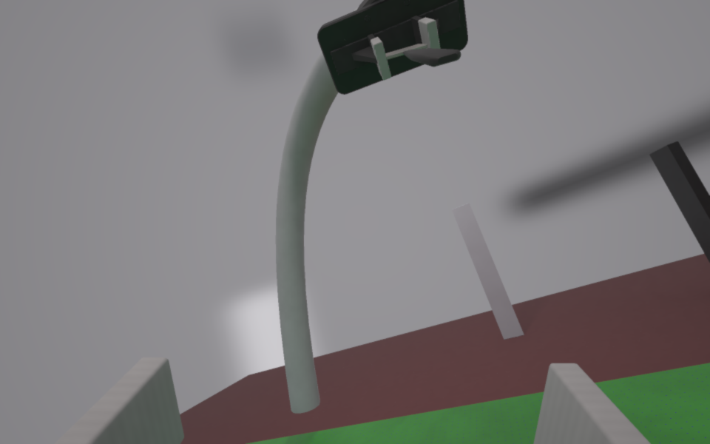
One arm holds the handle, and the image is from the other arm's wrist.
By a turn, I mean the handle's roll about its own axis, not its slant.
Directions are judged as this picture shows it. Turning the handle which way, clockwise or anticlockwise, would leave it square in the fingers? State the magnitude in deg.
anticlockwise, 5°
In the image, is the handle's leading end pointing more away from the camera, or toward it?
toward
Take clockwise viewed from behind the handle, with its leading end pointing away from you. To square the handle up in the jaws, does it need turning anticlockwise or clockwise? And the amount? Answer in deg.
clockwise, 5°
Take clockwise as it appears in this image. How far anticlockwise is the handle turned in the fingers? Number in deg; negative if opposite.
-5
